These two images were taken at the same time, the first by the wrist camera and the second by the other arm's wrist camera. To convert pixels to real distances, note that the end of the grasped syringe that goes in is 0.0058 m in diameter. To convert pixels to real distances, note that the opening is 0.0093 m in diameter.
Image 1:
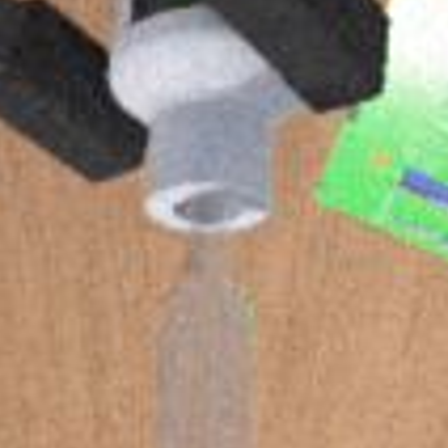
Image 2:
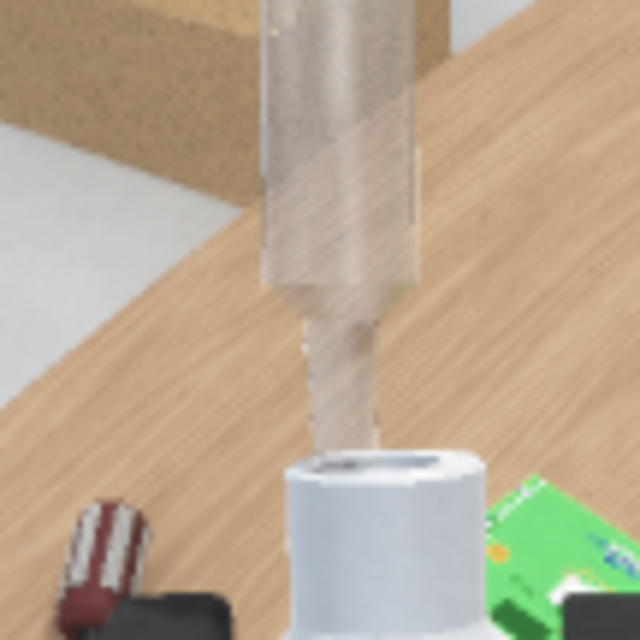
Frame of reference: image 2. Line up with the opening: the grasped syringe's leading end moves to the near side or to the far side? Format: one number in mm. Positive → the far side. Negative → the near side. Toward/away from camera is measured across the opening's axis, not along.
3.3
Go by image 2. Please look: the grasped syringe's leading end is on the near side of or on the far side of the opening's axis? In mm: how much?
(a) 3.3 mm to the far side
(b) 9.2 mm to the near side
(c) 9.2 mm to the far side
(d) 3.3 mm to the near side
d
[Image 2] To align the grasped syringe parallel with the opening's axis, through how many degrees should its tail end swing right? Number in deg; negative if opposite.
0
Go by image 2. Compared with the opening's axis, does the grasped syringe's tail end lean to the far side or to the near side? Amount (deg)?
0°
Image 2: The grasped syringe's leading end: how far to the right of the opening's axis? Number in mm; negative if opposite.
-3.2
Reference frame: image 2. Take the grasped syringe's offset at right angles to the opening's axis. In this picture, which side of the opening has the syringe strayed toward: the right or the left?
It has strayed toward the left.
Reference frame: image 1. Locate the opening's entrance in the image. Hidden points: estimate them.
(208, 210)
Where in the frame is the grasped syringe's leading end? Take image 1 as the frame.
(208, 197)
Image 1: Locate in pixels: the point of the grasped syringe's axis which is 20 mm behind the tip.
(204, 344)
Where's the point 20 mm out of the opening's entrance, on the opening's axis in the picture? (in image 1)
(205, 353)
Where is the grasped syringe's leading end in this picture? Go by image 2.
(345, 467)
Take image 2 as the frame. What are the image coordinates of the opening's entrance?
(385, 462)
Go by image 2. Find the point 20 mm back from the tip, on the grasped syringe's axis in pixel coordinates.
(339, 213)
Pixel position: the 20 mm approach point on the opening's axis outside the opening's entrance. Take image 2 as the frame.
(381, 215)
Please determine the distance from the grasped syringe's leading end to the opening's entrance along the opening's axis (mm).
0.1
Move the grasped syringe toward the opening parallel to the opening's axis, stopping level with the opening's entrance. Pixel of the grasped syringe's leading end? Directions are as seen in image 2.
(345, 469)
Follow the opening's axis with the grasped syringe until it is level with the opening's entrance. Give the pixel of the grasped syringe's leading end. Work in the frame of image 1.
(208, 196)
